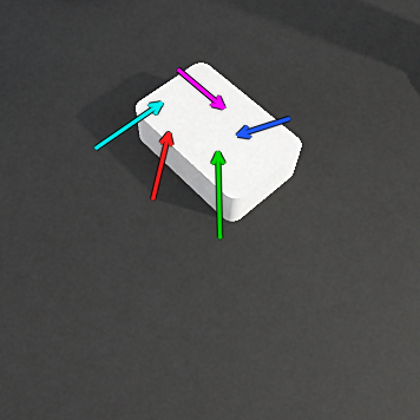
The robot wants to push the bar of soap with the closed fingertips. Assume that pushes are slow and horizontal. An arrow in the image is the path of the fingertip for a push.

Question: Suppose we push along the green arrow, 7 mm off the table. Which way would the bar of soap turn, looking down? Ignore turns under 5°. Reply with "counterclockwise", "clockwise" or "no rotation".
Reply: counterclockwise
